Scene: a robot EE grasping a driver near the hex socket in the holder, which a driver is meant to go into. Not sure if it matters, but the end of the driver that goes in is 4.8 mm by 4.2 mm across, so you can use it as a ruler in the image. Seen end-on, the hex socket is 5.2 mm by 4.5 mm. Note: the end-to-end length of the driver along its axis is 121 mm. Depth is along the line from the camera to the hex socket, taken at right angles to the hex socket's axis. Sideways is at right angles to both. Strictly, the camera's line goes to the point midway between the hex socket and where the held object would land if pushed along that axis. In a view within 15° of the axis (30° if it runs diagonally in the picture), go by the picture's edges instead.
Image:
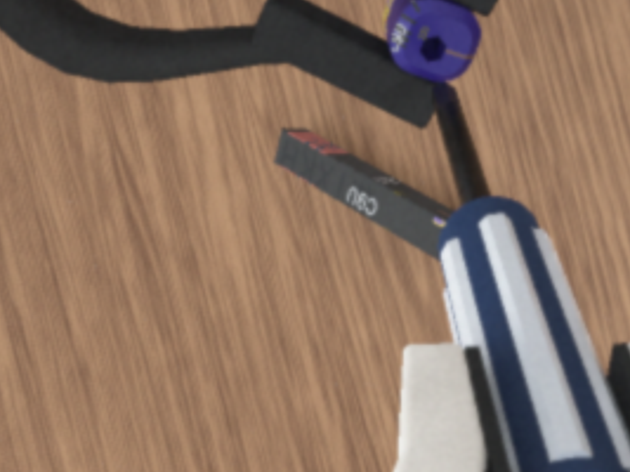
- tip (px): (443, 93)
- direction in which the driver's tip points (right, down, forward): [-0.03, -0.61, 0.79]
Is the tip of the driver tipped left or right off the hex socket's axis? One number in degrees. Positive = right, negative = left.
1
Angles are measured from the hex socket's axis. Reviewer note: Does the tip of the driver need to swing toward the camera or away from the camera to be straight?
The tip needs to swing 2° toward the camera.
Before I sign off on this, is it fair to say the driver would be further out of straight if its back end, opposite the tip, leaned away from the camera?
No
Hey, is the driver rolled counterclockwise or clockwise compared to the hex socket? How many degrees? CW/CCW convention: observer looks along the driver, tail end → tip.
20° counterclockwise
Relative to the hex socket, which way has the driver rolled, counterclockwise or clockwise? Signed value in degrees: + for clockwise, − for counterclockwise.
-20
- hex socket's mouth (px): (433, 49)
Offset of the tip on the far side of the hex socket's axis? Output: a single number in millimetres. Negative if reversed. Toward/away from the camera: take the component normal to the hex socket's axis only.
4
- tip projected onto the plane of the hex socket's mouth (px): (434, 71)
